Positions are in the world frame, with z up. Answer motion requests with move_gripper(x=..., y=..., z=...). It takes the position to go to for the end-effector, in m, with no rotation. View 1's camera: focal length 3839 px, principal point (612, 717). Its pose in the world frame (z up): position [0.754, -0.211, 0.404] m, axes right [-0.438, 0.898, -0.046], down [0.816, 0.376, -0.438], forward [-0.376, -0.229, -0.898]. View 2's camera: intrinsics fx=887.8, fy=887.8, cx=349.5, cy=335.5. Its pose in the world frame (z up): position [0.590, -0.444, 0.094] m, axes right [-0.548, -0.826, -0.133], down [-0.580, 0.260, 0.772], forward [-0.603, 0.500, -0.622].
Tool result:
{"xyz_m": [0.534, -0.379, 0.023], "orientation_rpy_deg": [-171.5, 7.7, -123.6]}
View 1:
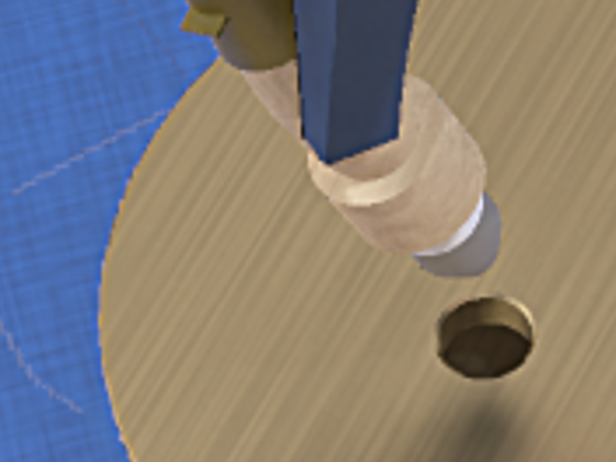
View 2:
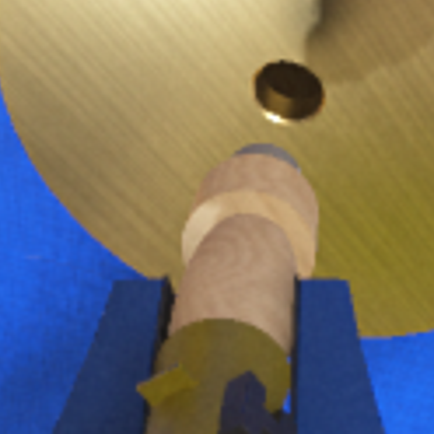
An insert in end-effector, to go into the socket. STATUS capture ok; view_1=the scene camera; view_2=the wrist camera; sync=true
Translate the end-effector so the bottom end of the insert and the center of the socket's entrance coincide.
move_gripper(x=0.534, y=-0.379, z=0.002)
